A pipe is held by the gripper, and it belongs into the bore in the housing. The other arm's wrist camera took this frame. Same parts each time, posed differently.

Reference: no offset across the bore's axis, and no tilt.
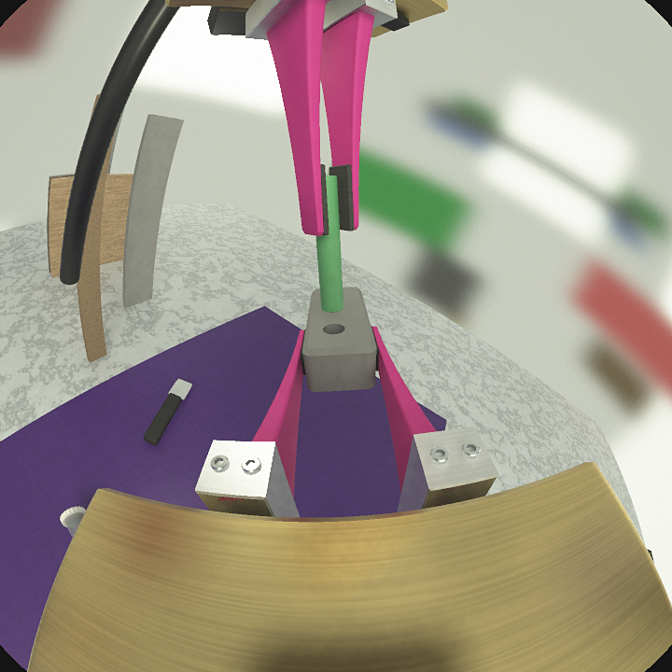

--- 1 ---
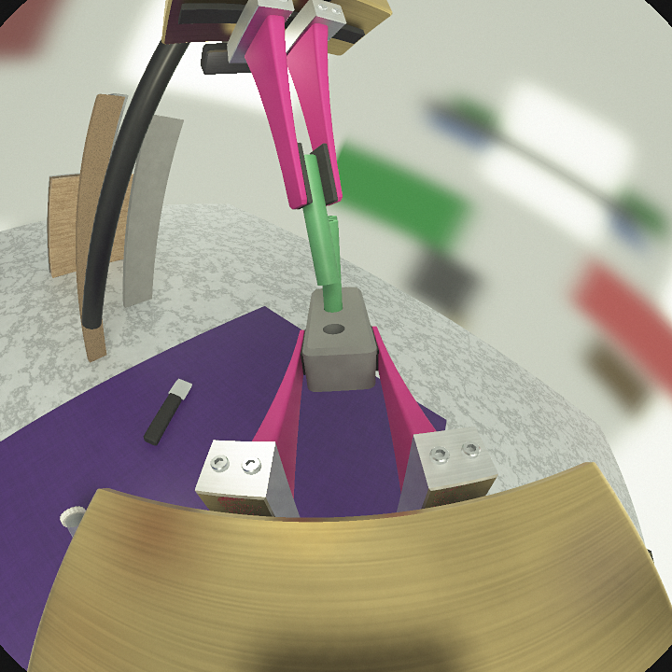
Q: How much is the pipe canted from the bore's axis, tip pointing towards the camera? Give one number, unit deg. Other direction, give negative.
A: +12

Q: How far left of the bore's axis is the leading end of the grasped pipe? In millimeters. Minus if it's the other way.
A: +1
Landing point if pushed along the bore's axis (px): (331, 327)
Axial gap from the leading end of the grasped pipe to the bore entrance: 23 mm

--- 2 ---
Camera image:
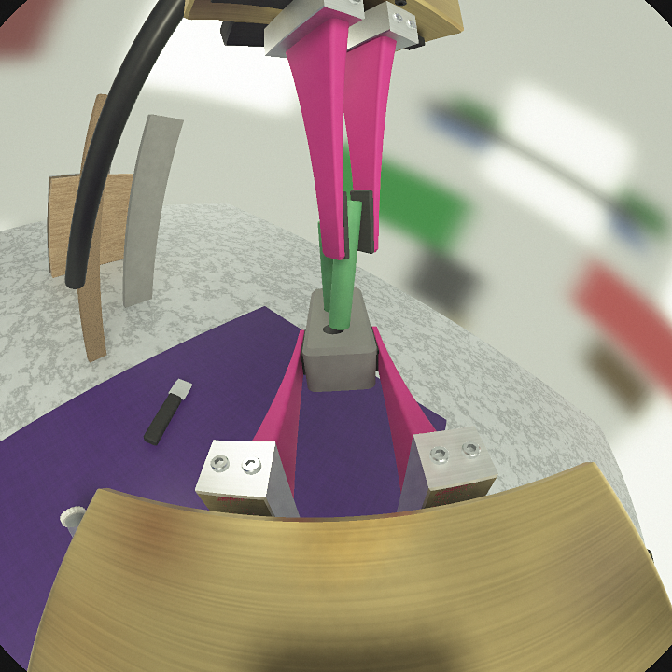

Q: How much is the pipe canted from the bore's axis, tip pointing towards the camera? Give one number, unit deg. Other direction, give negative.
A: +1

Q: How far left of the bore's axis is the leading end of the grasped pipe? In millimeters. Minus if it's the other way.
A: -3
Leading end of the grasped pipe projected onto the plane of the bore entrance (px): (339, 326)
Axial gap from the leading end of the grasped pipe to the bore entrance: 1 mm

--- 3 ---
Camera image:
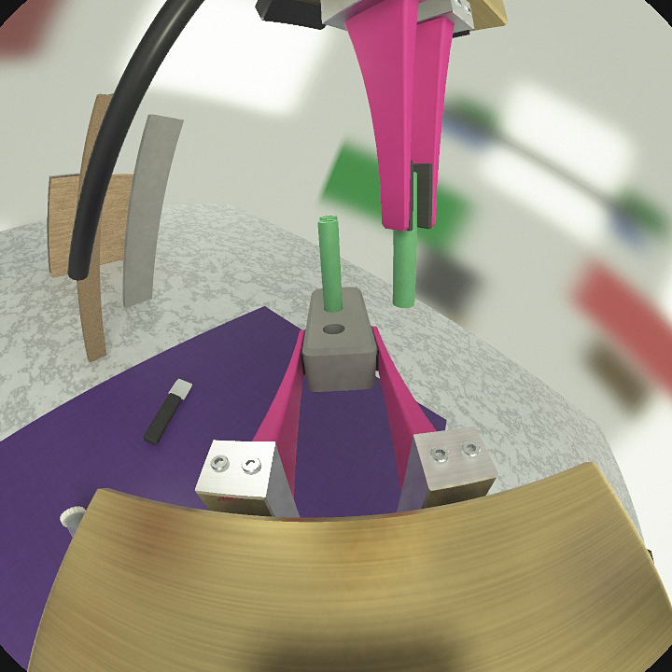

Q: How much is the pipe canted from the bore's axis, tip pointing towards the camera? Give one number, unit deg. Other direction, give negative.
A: -1

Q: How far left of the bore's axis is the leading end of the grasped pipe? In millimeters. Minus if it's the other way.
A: -33
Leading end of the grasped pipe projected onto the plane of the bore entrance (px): (402, 327)
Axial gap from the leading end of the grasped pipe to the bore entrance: 12 mm

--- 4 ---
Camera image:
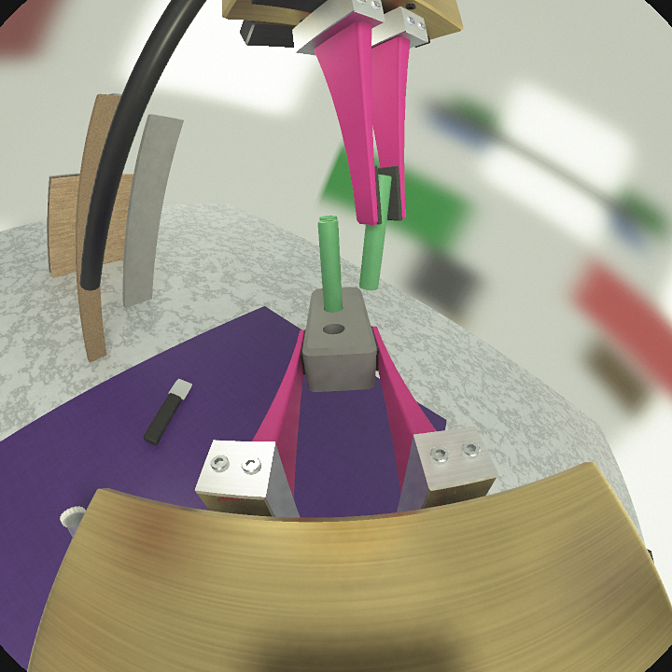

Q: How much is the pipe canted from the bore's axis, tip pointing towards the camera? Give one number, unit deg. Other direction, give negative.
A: 0

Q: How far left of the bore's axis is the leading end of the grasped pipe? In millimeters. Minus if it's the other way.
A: -18
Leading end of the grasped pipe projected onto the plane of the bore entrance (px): (368, 308)
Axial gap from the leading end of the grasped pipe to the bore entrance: 12 mm
